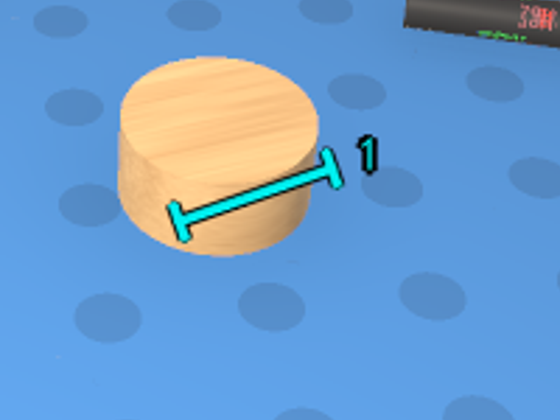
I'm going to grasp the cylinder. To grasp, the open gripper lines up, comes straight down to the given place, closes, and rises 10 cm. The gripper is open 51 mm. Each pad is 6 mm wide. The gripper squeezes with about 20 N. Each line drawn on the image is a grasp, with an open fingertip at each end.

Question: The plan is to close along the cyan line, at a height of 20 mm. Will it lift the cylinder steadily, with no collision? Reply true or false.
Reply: false
